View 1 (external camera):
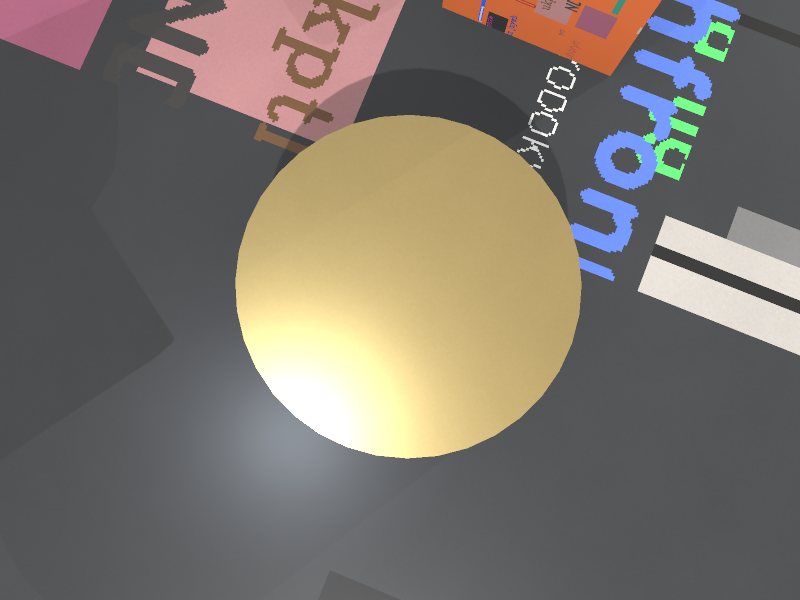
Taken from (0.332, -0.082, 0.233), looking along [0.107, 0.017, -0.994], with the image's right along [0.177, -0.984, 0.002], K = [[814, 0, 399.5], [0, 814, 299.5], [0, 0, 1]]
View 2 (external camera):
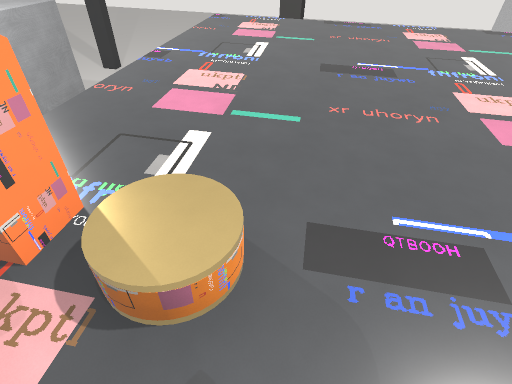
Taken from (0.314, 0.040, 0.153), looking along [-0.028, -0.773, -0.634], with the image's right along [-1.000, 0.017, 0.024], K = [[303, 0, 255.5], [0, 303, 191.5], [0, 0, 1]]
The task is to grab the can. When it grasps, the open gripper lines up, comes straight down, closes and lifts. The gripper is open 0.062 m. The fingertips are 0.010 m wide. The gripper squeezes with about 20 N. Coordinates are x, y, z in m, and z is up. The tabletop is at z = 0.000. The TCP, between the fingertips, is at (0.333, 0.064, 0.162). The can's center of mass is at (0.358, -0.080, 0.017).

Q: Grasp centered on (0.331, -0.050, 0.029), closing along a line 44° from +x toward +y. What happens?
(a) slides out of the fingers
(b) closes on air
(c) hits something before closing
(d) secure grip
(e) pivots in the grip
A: a
